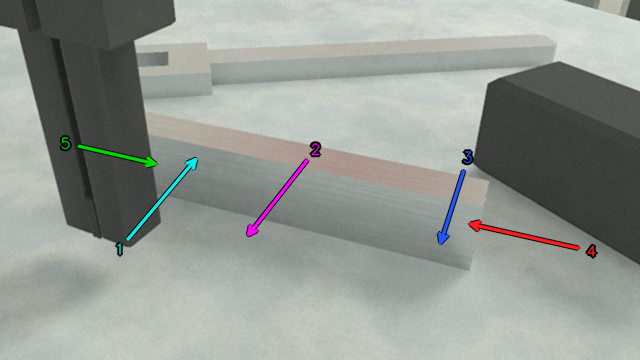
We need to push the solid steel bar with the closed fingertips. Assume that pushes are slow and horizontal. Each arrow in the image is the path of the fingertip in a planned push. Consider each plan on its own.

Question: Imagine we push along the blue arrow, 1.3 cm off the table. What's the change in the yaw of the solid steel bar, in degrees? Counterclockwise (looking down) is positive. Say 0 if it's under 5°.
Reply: -19

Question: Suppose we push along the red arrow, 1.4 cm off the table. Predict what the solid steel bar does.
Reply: It slides along with almost no turn.

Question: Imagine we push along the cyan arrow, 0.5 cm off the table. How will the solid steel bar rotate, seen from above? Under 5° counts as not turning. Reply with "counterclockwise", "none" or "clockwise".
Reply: clockwise
